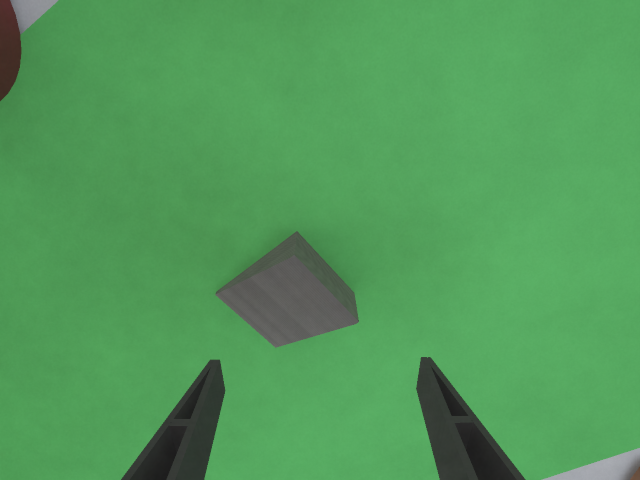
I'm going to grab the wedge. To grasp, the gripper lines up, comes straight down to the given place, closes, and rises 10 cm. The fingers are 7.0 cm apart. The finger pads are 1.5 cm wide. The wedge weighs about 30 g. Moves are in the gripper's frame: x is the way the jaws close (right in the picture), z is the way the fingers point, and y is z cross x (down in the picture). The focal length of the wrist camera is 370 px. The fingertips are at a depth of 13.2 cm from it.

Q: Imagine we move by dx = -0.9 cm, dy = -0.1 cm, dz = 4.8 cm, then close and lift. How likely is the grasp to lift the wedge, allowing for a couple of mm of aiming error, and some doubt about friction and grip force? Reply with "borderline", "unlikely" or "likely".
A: unlikely
